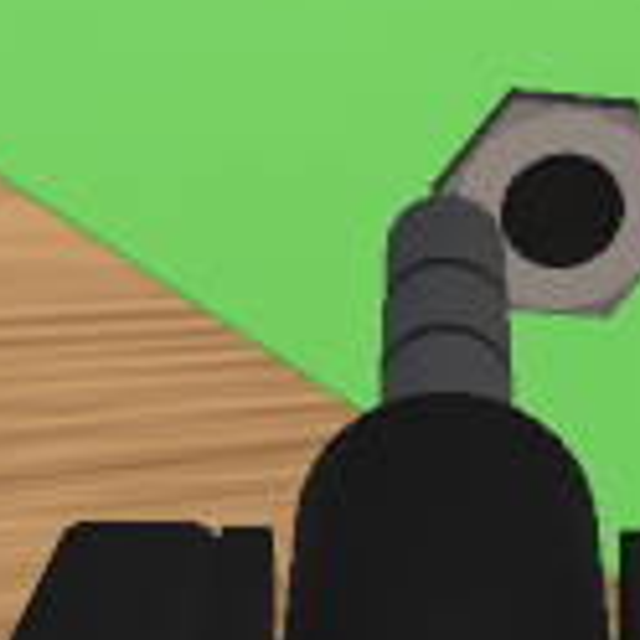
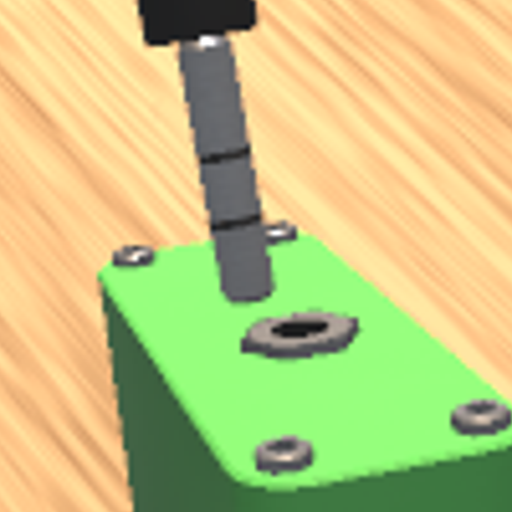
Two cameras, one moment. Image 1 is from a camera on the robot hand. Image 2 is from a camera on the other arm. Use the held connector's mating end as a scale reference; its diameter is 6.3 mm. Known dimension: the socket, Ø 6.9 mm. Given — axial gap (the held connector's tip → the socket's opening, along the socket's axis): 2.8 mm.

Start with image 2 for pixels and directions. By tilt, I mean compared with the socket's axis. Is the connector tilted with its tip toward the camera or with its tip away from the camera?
It's tilted 6° with its tip toward the camera.
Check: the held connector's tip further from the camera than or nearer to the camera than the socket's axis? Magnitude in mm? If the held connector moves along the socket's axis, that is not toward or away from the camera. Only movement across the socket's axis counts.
further, 4.1 mm
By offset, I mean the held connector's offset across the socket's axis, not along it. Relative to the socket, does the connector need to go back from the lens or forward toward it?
Forward toward the lens, 4.1 mm.
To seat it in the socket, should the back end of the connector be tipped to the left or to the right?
right
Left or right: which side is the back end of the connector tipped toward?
Left
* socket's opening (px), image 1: (562, 210)
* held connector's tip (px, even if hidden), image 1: (445, 242)
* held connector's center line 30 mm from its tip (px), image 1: (446, 530)
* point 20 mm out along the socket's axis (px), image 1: (629, 389)
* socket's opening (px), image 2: (299, 328)
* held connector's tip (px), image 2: (250, 300)
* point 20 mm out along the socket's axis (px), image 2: (282, 155)
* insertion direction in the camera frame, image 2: [0.10, 0.89, 0.44]
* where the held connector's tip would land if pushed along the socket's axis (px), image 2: (253, 323)
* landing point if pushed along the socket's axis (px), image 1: (439, 220)
